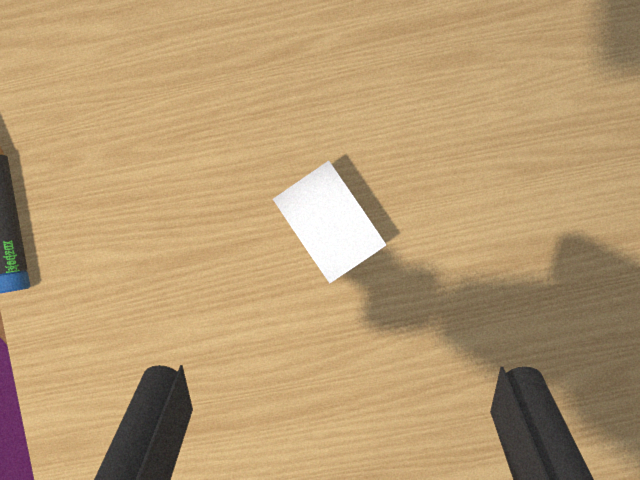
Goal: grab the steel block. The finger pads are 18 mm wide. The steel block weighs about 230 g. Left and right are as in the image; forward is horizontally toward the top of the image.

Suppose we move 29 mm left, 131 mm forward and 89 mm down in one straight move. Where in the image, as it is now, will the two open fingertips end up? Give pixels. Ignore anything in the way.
(185, 46) and (368, 42)

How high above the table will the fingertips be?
25 mm

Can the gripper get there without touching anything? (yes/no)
yes
